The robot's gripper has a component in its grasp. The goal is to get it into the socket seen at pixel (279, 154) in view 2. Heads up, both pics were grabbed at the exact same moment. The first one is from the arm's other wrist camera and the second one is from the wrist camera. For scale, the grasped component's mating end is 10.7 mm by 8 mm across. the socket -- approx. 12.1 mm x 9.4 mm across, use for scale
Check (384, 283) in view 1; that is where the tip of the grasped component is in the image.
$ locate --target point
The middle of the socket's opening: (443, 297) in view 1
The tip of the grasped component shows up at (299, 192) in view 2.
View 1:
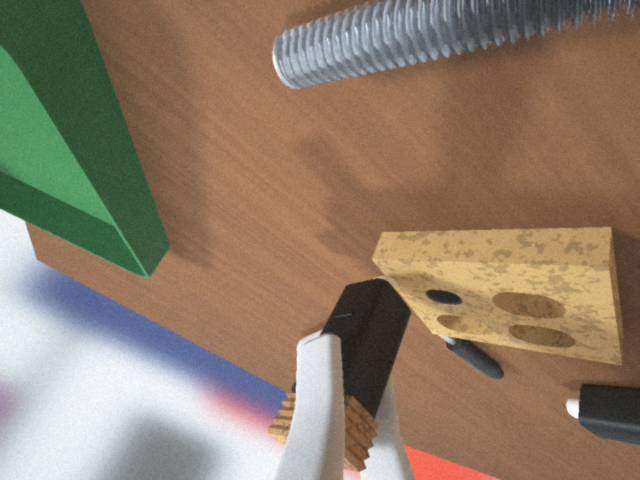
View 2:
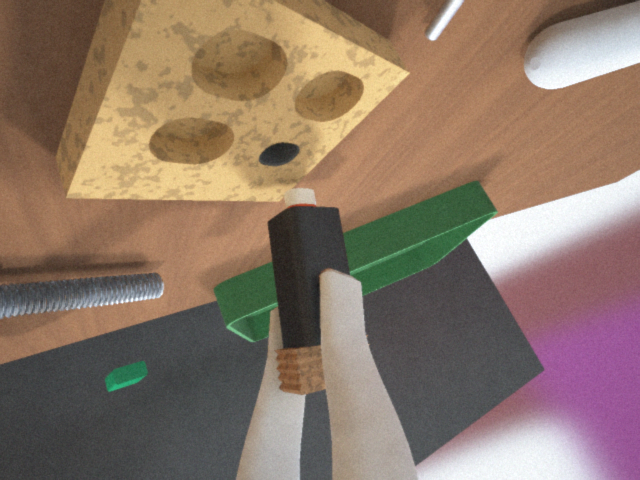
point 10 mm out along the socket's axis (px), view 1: (436, 321)
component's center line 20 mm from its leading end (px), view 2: (307, 249)
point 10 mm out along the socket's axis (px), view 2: (292, 183)
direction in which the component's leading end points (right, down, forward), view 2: [-0.15, -0.97, 0.20]
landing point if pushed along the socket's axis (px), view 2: (295, 183)
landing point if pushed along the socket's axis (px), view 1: (387, 275)
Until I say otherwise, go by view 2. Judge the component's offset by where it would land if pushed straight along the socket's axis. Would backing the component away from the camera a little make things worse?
Yes
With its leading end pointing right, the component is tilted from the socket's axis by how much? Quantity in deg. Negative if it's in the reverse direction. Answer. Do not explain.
+15
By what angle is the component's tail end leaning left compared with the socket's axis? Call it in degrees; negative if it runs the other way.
+15
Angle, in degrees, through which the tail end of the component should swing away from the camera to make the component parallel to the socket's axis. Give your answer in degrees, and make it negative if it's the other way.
-4
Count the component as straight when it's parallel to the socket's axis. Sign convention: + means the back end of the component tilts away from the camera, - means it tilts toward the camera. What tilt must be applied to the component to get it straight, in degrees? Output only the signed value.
-4
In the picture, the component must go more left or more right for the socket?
More left
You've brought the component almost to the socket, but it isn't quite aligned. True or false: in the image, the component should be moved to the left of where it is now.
True
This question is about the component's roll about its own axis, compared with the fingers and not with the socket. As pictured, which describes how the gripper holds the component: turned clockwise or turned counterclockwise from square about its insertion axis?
It's held turned counterclockwise from square.
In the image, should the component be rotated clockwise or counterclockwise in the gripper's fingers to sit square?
clockwise
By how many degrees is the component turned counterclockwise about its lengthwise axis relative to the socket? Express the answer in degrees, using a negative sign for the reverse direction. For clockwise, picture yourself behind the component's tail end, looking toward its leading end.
+12
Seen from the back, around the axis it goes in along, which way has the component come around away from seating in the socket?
Counterclockwise
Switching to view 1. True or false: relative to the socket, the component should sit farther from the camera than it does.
True
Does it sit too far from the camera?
No.
